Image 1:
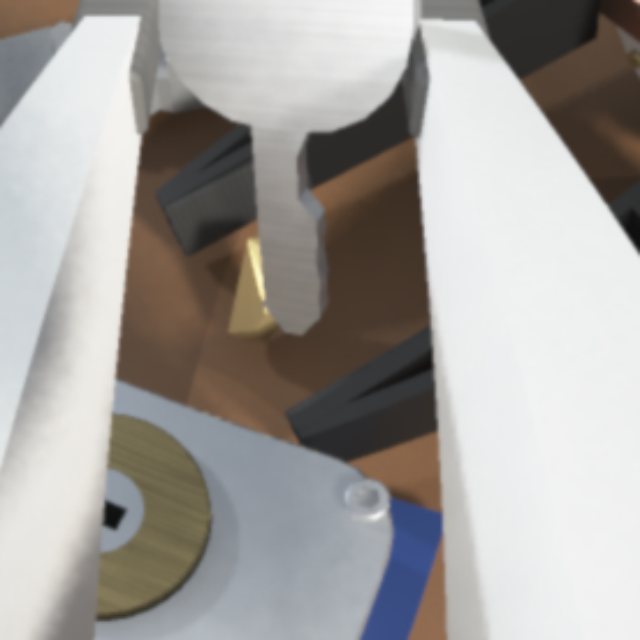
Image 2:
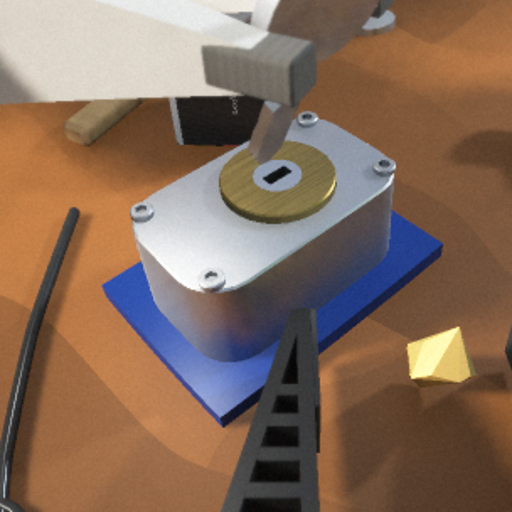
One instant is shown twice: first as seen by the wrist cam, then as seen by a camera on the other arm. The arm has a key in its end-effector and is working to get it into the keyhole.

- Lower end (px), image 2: [260, 158]
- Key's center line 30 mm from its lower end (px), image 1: [286, 79]
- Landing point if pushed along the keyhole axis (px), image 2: [270, 257]
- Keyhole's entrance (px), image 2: [277, 175]
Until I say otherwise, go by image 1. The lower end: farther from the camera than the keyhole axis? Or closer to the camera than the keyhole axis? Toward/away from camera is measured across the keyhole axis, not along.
Farther
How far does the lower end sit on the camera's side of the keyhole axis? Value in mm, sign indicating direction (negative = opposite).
-6.7
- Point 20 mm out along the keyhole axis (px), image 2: [272, 111]
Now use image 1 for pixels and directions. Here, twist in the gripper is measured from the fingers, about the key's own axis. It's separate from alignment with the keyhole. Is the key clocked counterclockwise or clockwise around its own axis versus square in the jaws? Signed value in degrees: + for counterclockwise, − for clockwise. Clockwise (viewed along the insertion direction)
-20.0
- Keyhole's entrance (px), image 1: [97, 509]
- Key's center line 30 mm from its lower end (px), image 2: [307, 39]
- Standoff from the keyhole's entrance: 28.8 mm
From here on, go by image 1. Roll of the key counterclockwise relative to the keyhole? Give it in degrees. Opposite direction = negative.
0.9
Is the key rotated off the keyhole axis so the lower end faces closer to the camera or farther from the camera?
Closer
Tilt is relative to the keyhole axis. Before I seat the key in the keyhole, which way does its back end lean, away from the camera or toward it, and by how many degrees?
Away from the camera, by 20.8 degrees.
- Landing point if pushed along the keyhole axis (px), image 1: [291, 433]
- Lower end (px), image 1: [297, 326]
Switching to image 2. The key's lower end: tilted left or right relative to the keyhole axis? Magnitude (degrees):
Left, 19.0 degrees
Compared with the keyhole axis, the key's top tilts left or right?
Right
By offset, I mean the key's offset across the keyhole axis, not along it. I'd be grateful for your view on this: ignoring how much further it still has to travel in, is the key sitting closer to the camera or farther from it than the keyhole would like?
closer
